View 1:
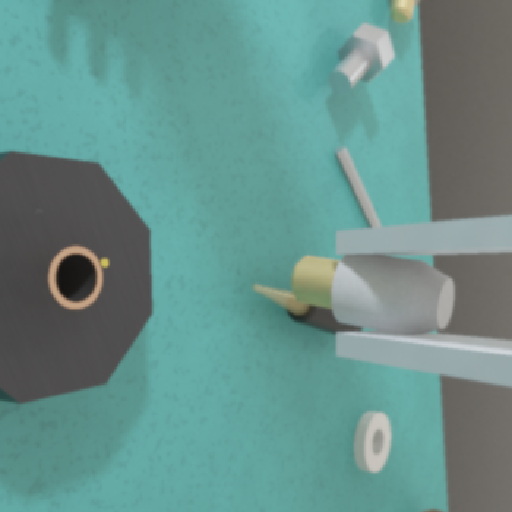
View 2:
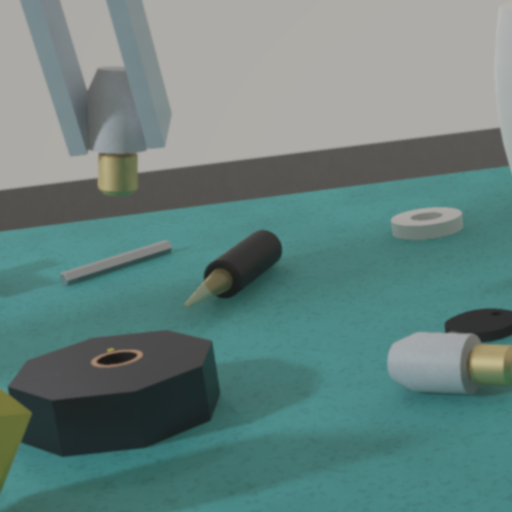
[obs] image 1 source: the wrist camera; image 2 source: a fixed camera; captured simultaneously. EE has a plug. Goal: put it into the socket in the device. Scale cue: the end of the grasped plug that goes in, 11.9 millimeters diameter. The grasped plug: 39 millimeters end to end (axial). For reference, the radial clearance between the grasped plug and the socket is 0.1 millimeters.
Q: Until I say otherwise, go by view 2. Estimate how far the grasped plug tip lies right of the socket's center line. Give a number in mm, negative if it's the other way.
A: +8.7
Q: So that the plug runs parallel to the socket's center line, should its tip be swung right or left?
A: right
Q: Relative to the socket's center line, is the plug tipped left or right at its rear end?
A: right
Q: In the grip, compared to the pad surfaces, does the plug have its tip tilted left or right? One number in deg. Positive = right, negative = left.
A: -8
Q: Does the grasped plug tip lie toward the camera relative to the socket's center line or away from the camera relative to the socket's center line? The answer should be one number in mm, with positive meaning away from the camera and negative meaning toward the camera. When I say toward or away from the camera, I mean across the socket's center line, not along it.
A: +31.2
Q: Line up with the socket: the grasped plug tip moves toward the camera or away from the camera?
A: toward
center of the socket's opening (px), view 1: (76, 277)
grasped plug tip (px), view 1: (299, 278)
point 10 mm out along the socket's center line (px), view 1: (104, 277)
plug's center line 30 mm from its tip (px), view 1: (409, 297)
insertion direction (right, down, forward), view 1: [-0.87, 0.00, 0.49]
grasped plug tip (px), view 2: (118, 193)
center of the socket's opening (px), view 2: (117, 358)
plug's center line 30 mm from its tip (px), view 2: (117, 97)
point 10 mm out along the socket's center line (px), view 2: (111, 326)
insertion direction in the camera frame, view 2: [0.09, 0.95, 0.28]
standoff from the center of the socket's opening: 43.3 mm
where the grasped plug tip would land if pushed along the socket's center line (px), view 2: (140, 325)
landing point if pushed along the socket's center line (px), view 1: (173, 277)
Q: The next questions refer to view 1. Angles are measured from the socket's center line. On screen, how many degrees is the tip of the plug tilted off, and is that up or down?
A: 8°, up
